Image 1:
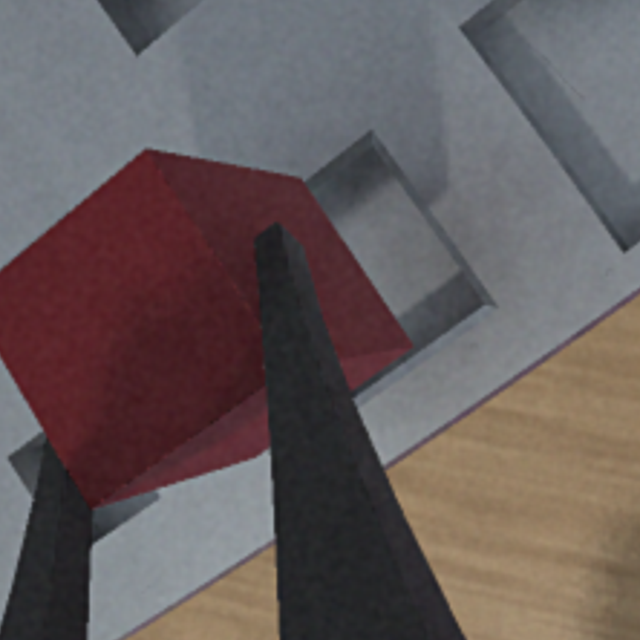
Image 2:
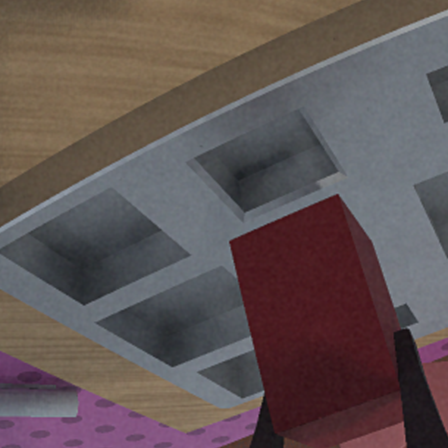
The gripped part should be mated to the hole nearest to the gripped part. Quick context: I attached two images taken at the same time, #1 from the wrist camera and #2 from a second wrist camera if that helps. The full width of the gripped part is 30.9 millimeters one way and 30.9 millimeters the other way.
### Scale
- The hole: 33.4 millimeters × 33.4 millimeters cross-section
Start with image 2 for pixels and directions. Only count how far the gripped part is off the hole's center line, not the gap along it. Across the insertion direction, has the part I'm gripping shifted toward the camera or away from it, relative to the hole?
It has shifted toward the camera.

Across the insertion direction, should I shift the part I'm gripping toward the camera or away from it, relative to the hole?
I should shift it away from the camera.

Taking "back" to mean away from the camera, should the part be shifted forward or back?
back

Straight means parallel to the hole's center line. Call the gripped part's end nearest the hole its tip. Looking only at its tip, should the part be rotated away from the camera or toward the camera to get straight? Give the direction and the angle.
Away from the camera, 4°

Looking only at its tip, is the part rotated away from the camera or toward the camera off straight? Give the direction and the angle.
Toward the camera, 4°

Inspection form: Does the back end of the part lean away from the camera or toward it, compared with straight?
The back end leans 4° away from the camera.

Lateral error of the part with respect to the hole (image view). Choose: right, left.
Right

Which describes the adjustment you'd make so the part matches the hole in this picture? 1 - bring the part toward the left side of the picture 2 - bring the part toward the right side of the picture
1
